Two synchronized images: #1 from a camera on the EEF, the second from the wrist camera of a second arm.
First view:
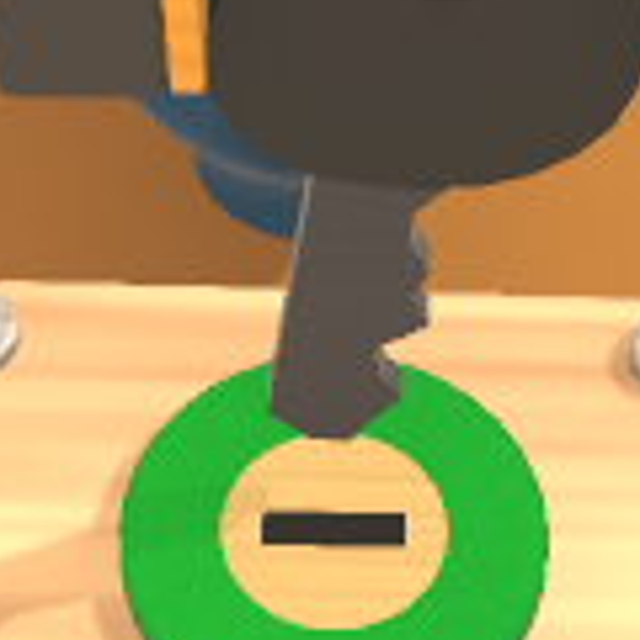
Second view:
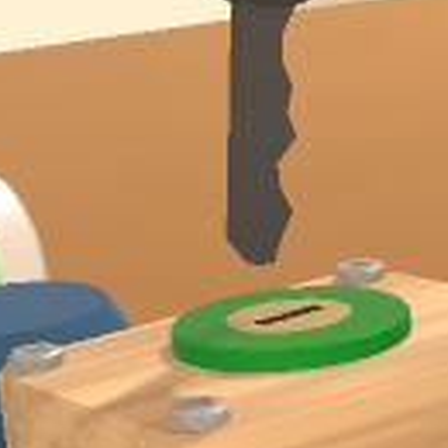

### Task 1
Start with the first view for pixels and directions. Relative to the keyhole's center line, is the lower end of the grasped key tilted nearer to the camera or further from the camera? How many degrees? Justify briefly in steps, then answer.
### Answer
Lower end at [330, 427]
30 mm back along its center line: [398, 148]
If it were straight, that would be at [333, 132]
The difference has a component of 12.9 px nearer to the camera
At about 14.99 px/mm, that's 12.9 / 14.99 = 0.9 mm
Its top leans asin(0.9 / 30) = 2° that way, so its lower end points further from the camera
Final answer: further, 2 degrees
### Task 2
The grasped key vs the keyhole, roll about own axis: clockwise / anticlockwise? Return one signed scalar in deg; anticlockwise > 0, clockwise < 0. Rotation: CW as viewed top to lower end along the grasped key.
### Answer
2
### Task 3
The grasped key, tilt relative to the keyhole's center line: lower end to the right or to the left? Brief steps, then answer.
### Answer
Lower end at [330, 427]
30 mm back along its center line: [398, 148]
If it were straight, that would be at [333, 132]
The difference has a component of 65.1 px to the right
At about 19.03 px/mm, that's 65.1 / 19.03 = 3.4 mm
Its top leans asin(3.4 / 30) = 7° that way, so its lower end points to the left
Final answer: left
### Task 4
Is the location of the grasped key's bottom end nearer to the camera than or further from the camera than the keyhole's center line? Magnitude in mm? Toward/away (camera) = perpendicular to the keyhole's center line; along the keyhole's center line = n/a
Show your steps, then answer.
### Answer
The first view: lower end at [330, 427], keyhole at [333, 529]
The second view: lower end at [260, 263], keyhole at [289, 315]
Let g be the gap along the axis, d the offset away from the first view's camera, and s the offset to the right in the first view
s ≈ -0.3 mm
In the first view it looks 6.6 mm out along the axis: 0.48 g + 0.88 d = 6.6
In the second view it looks 6.3 mm out along the axis: 0.97 g + 0.2 d + 0.15 s = 6.3
Solving: g = 5.6 mm, d = 4.4 mm
Final answer: further, 4.4 mm
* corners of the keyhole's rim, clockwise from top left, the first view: [262, 509], [406, 514], [405, 549], [261, 544]
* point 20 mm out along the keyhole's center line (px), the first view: [336, 363]
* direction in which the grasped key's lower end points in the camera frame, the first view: [-0.11, 0.46, 0.88]
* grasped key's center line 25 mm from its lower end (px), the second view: [266, 40]
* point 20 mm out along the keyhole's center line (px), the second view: [275, 141]
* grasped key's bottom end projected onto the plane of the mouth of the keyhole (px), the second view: [264, 310]
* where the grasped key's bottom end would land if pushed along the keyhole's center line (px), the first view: [329, 471]
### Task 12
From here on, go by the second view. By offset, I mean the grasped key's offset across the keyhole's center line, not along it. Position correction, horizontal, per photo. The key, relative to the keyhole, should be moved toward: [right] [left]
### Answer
Right
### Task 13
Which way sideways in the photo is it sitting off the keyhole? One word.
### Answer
left
